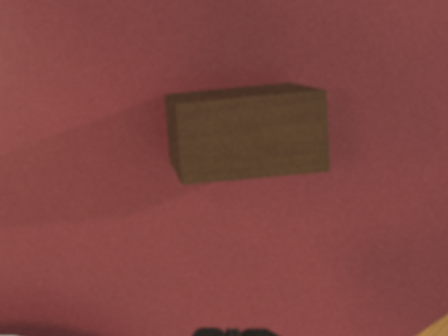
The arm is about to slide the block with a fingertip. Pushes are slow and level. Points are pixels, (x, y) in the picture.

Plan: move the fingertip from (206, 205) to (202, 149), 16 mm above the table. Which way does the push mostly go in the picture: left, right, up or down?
up

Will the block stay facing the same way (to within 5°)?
No
